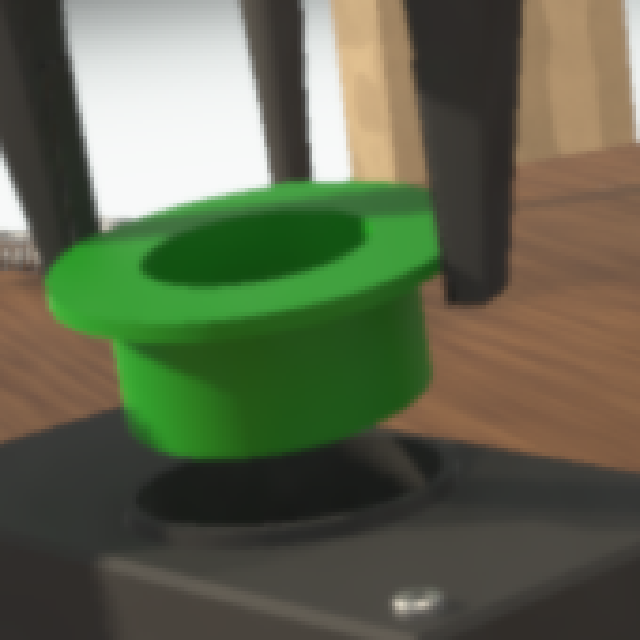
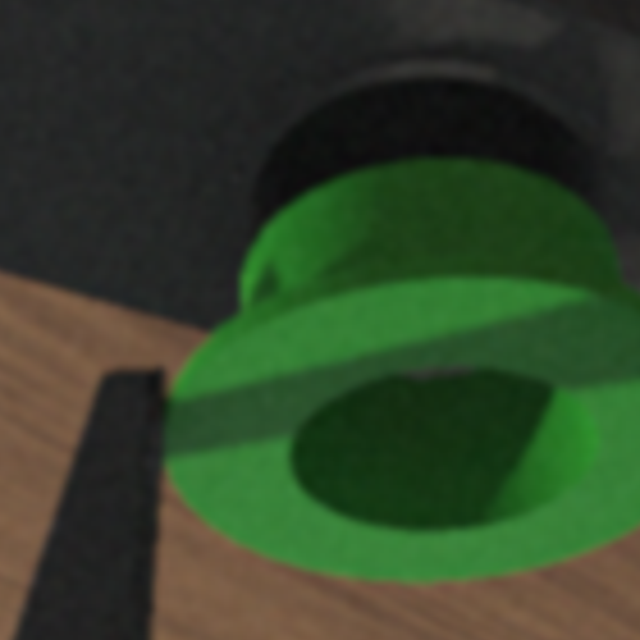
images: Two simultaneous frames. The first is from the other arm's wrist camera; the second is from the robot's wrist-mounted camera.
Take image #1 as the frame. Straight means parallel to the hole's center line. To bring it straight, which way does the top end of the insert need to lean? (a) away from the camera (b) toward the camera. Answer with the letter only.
a
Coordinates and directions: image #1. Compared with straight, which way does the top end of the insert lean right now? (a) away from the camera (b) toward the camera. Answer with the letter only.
b
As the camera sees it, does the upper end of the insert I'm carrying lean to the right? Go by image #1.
No
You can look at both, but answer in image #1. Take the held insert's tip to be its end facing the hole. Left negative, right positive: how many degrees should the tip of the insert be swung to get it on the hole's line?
-2°
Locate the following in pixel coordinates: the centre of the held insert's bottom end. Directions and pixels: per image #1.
[280, 394]
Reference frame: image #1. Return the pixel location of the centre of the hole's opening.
[290, 478]
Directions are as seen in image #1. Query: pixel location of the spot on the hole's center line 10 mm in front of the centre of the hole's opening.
[279, 385]
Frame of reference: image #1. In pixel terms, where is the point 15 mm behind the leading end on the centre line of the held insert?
[258, 257]
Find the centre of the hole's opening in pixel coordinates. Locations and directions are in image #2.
[427, 224]
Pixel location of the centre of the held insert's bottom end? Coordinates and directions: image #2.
[431, 293]
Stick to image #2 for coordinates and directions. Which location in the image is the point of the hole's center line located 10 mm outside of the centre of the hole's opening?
[433, 302]
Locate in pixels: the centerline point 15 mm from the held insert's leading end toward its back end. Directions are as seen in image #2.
[443, 443]
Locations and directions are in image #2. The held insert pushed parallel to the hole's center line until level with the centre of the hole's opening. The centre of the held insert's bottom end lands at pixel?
[426, 224]
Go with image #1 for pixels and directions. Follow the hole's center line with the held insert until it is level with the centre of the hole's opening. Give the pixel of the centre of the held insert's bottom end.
[290, 478]
